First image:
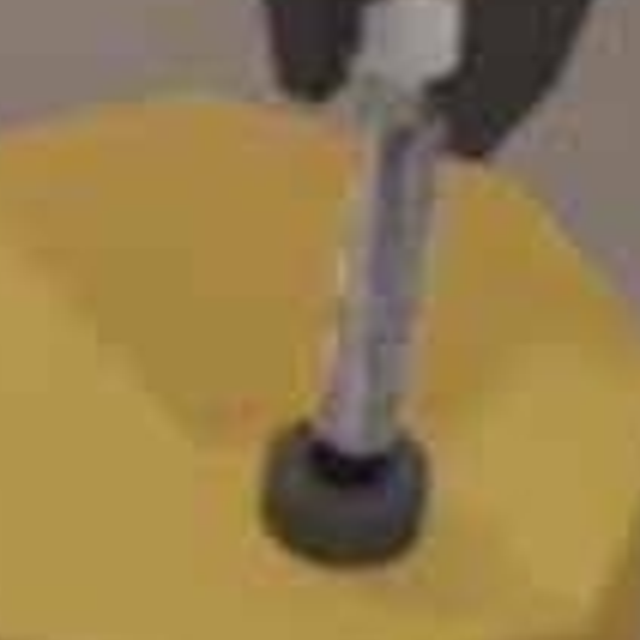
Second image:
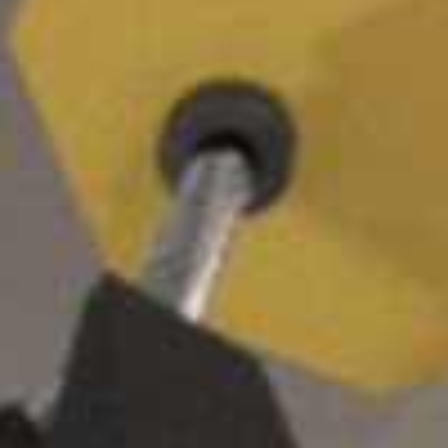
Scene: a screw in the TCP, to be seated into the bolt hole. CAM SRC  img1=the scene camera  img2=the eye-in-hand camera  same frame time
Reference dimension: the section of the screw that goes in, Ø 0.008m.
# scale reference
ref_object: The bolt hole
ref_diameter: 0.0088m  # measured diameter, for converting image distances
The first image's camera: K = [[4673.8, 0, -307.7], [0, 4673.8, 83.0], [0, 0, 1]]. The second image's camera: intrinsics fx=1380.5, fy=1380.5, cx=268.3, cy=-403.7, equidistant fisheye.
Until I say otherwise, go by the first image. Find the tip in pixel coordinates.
[355, 426]

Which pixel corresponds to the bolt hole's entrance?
[348, 463]

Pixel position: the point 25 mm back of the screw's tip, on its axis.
[385, 247]

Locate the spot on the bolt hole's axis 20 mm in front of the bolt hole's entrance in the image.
[367, 311]

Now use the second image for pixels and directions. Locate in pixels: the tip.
[219, 180]

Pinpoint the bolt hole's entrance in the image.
[224, 161]

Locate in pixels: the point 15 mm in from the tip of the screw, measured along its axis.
[194, 238]

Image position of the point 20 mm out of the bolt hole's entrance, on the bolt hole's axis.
[208, 235]

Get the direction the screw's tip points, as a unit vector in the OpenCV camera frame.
[0.15, -0.02, 0.99]

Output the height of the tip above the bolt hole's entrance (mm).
5.1

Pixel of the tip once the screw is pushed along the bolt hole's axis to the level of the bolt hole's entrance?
[223, 163]

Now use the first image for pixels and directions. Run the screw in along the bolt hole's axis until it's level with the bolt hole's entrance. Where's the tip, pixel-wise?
[350, 464]

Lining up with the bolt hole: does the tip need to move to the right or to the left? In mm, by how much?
0.3 mm left

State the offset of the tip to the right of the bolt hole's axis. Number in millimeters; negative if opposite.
+0.3

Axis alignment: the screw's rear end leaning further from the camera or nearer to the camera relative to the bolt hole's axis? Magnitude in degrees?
5° nearer

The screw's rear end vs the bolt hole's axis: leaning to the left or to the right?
Right

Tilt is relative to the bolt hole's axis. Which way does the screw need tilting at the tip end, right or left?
Right
